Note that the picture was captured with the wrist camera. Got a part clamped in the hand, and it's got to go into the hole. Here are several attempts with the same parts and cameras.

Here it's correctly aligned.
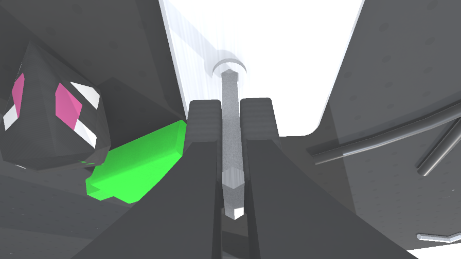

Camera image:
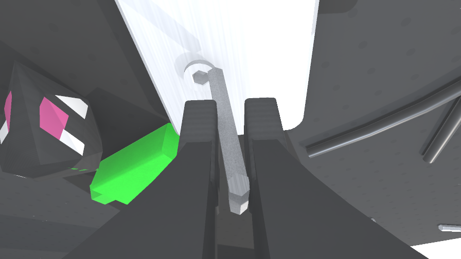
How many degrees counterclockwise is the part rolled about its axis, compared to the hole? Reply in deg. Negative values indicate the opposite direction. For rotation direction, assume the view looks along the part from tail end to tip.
-6
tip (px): (215, 72)
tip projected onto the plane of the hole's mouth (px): (215, 67)
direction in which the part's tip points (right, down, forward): [-0.17, -0.82, 0.54]

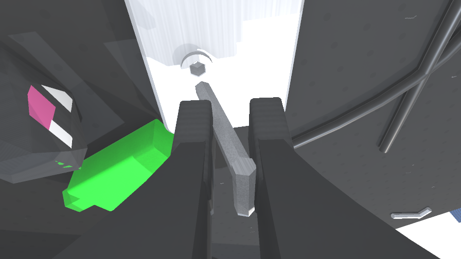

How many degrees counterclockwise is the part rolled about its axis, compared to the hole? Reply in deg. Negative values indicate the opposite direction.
0
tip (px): (202, 87)
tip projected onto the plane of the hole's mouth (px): (200, 71)
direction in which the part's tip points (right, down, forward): [-0.31, -0.62, 0.72]

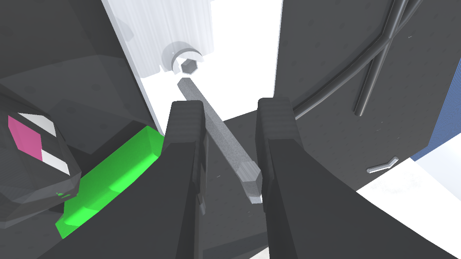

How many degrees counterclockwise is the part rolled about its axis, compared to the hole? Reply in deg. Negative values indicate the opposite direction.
11
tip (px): (184, 83)
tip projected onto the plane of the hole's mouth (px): (178, 70)
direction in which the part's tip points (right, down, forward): [-0.49, -0.66, 0.56]

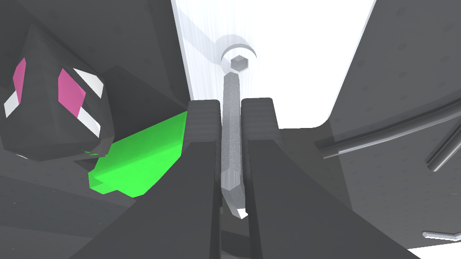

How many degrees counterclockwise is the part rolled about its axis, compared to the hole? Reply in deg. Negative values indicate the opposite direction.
10
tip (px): (231, 77)
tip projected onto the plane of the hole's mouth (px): (231, 75)
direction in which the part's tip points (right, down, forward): [0.01, -0.76, 0.65]

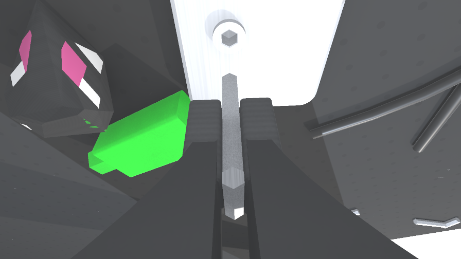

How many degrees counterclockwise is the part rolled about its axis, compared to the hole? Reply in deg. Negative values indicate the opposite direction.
0
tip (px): (229, 79)
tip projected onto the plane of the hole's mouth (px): (228, 57)
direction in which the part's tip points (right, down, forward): [-0.02, -0.74, 0.67]

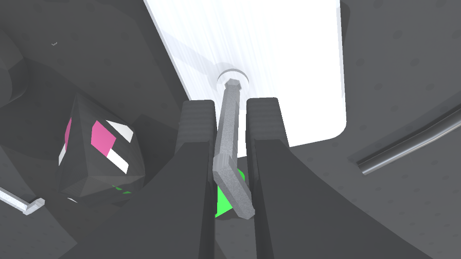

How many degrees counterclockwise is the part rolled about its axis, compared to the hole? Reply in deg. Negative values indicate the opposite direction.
6
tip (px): (232, 90)
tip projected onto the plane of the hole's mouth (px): (232, 86)
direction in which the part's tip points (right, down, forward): [0.06, -0.57, 0.82]
